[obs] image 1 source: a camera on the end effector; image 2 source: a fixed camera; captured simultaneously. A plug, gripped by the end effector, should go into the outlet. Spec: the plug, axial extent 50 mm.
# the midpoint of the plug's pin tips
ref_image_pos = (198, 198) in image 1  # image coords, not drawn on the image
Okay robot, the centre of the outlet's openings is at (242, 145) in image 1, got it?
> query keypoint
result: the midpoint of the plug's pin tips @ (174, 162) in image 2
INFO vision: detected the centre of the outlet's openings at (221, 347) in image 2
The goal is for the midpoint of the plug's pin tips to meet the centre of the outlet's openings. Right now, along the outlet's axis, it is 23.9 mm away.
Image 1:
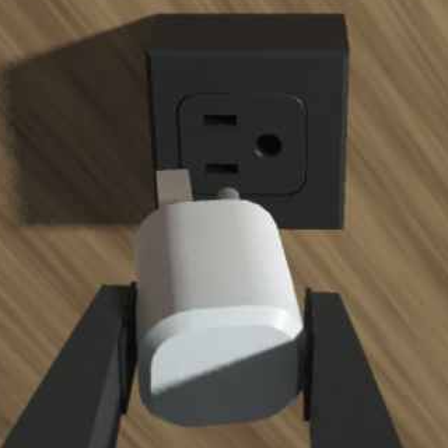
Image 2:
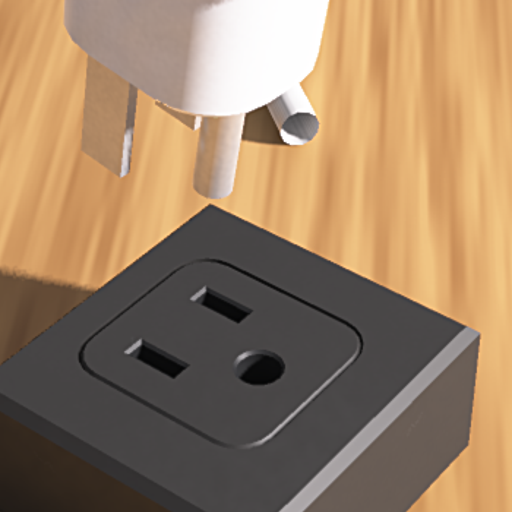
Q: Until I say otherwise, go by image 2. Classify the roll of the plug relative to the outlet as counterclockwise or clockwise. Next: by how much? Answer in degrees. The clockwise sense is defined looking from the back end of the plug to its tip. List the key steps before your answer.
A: Across its tip, its midline runs from (123, 126) to (227, 198)
Matched to the outlet, that would run from (121, 127) to (228, 197)
So it's rolled about 2° clockwise
=> 2 degrees clockwise
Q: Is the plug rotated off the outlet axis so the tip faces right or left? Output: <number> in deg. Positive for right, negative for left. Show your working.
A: Tip at (174, 162)
20 mm back along its center line: (192, 24)
If it were straight, that would be at (165, 12)
The difference has a component of 26.1 px right
At about 9.25 px/mm, that's 26.1 / 9.25 = 2.8 mm
Its back end leans asin(2.8 / 20) = 8° that way, so its tip points left
=> -8
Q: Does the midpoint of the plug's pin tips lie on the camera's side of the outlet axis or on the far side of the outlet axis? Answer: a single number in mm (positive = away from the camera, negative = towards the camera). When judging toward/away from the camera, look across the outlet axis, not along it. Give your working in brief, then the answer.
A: Image 2: tip at (174, 162), outlet at (221, 347)
Image 1: tip at (198, 198), outlet at (242, 145)
Let g be the gap along the axis, d the offset away from image 2's camera, and s the offset to the right in image 2
s ≈ -4.6 mm
In image 2 it looks 22.0 mm out along the axis: 0.74 g + 0.68 d + 0.01 s = 22.0
In image 1 it looks 11.2 mm out along the axis: 0.51 g - 0.59 d - 0.63 s = 11.2
Solving: g = 23.8 mm, d = 6.5 mm
=> 6.5
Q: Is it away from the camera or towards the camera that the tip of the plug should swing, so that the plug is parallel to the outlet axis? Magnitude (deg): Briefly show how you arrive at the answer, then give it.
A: If it were straight, the plug would be seen about 54° from end-on
It's seen about 49° from end-on
Its back end leans 54 - 49 = 5° towards the camera, so its tip points away from the camera
=> 5 degrees towards
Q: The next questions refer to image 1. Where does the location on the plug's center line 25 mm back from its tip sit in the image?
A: (209, 274)
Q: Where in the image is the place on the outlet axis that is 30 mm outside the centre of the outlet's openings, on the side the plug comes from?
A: (235, 224)
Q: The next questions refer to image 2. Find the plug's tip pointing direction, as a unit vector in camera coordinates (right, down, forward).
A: [-0.18, 0.66, 0.73]
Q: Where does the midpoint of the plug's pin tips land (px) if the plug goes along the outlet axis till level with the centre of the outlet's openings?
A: (183, 314)
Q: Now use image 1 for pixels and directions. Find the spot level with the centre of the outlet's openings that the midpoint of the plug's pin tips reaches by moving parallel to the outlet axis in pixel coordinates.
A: (207, 138)
